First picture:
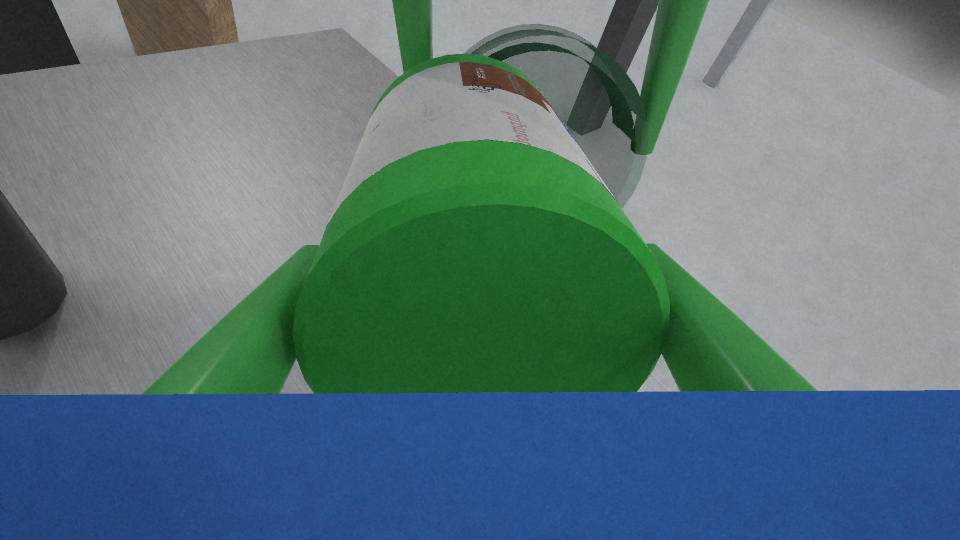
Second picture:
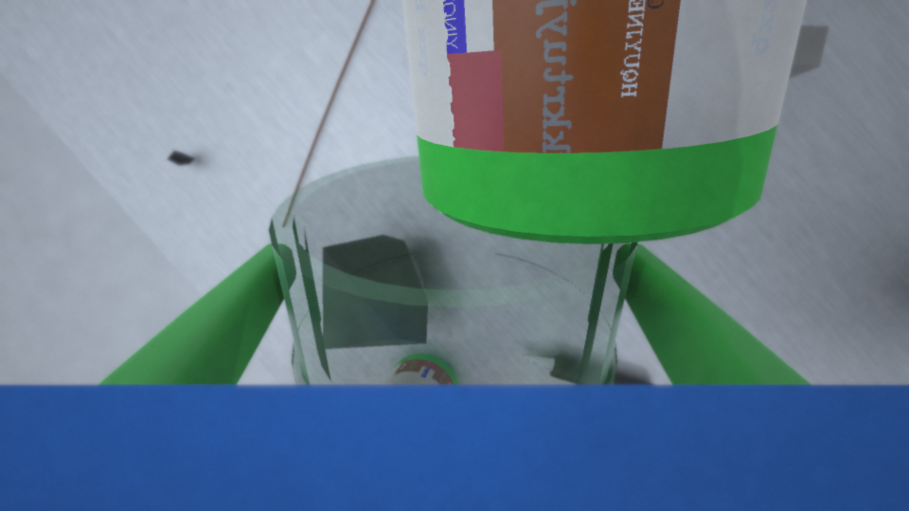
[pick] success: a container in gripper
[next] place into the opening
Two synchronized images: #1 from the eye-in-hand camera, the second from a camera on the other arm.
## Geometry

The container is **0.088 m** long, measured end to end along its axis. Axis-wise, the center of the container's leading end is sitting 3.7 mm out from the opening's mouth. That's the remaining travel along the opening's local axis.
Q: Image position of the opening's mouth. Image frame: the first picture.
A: [538, 157]
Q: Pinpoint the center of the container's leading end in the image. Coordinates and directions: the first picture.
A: [463, 156]
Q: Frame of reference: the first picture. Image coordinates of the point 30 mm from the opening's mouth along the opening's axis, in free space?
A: [550, 189]
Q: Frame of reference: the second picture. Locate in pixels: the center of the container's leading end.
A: [576, 187]
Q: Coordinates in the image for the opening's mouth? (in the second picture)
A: [454, 204]
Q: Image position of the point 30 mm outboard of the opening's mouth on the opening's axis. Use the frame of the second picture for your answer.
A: [454, 40]
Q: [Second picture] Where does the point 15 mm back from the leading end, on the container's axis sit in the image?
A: [579, 108]
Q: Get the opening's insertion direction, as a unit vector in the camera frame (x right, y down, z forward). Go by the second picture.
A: [0.00, 0.87, 0.49]
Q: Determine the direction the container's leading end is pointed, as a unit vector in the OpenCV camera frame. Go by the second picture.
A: [0.07, 0.91, 0.41]
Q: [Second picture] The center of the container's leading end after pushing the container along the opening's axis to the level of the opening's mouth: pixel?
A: [573, 204]
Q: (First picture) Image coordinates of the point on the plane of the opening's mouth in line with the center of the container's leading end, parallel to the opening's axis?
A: [464, 153]
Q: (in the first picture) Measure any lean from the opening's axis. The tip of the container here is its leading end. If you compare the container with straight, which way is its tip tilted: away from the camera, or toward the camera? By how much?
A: Toward the camera, 5 degrees
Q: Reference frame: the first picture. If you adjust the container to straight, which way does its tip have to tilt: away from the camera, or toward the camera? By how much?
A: Away from the camera, 5 degrees
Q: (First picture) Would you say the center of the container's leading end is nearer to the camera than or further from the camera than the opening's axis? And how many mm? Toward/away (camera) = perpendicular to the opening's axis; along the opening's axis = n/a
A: 5.3 mm nearer
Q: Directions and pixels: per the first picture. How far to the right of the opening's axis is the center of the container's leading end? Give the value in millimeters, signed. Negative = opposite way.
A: -23.6
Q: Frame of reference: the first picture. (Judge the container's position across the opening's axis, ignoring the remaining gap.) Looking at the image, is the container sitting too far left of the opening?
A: Yes
